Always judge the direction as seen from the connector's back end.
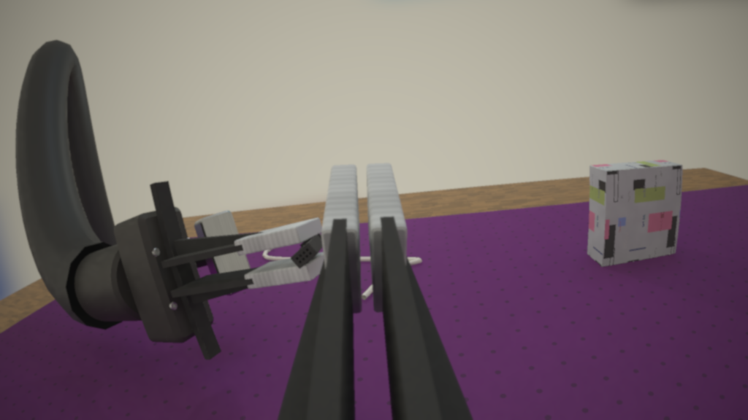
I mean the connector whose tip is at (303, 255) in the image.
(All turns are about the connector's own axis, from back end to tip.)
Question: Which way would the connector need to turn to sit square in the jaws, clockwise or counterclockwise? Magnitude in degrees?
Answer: 26° counterclockwise

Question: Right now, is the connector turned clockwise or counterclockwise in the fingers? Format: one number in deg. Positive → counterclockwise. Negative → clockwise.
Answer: -26
